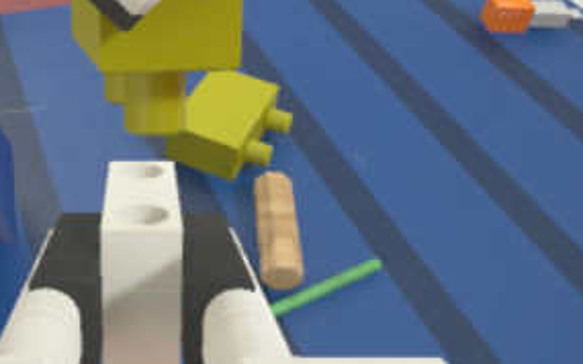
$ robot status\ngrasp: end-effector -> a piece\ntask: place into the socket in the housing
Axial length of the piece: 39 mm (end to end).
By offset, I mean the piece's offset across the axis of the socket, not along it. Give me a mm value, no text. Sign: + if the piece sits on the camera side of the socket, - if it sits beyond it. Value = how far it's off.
12.7
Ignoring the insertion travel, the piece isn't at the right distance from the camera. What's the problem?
It's too close to the camera.
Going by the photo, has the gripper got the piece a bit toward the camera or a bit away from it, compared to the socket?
A bit toward the camera, 12.7 mm.
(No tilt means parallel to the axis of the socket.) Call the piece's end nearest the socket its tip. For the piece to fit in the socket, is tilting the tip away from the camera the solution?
Yes
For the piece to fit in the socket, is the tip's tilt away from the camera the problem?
No
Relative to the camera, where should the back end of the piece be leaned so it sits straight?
Toward the camera
